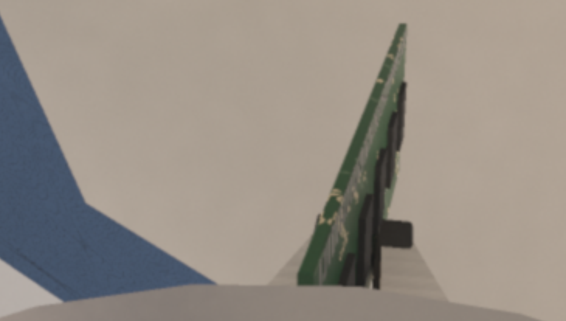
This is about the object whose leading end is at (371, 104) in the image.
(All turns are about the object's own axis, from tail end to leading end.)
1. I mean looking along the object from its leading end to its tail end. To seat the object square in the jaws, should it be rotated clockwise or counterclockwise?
Counterclockwise

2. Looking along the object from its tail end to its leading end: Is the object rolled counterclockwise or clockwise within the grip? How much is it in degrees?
Counterclockwise, 6 deg
